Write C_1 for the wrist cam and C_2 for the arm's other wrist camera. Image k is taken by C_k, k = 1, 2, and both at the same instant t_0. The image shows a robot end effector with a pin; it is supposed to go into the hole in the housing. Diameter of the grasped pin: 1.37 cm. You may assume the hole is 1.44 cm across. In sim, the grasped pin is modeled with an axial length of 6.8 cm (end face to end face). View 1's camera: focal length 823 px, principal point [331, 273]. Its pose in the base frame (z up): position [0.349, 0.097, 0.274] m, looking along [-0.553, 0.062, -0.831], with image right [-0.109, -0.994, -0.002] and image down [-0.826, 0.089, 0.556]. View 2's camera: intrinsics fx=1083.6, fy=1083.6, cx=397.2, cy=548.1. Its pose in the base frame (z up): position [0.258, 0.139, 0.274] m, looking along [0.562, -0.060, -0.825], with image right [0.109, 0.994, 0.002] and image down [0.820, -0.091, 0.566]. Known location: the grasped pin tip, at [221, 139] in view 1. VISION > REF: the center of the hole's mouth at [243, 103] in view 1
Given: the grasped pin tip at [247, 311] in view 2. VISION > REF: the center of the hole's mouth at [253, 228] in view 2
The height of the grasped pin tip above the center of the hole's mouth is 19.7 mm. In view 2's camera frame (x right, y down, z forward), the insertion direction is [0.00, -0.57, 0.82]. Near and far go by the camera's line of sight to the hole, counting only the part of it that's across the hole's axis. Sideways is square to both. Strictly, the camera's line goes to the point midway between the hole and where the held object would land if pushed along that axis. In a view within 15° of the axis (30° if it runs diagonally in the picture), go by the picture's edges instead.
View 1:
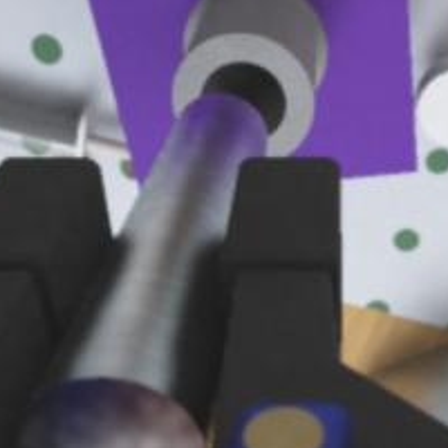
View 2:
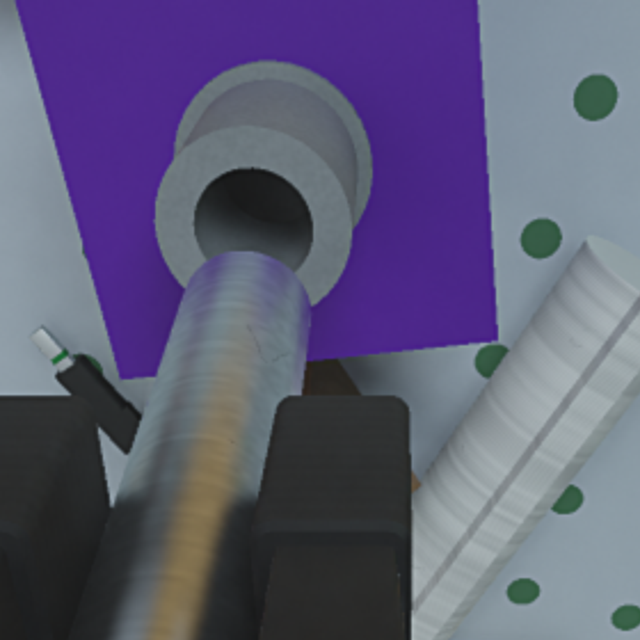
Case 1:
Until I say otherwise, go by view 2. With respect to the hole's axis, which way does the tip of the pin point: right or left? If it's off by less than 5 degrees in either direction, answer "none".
none
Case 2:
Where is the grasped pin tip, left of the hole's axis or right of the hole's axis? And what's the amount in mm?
Right, 2.1 mm
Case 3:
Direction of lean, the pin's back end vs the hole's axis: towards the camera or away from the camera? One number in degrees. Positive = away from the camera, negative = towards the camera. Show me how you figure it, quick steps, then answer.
If it were straight, the pin would be seen about 23° from end-on
It's seen about 28° from end-on
Its back end leans 28 - 23 = 5° away from the camera, so its tip points towards the camera
So: 5
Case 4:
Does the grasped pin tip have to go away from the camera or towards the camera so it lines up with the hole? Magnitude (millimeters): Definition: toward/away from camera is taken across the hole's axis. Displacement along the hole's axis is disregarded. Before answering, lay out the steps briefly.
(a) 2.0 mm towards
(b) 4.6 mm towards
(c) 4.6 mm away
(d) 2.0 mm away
View 2: tip at [247, 311], hole at [253, 228]
View 1: tip at [221, 139], hole at [243, 103]
Let g be the gap along the axis, d the offset away from view 2's camera, and s the offset to the right in view 2
s ≈ 2.1 mm
In view 2 it looks 8.3 mm out along the axis: 0.33 g + 0.94 d - 0.02 s = 8.3
In view 1 it looks 5.7 mm out along the axis: 0.39 g - 0.92 d - 0.08 s = 5.7
Solving: g = 19.7 mm, d = 2.0 mm
So: a
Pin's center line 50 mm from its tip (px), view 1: [157, 322]
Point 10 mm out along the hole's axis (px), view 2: [244, 257]
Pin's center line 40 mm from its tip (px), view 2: [193, 549]
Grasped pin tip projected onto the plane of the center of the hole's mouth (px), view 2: [265, 249]
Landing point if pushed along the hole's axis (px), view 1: [234, 89]
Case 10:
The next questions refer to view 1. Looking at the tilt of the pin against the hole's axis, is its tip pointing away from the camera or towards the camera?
Away
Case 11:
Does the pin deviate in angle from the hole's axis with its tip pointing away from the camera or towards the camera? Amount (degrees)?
Away, 5 degrees
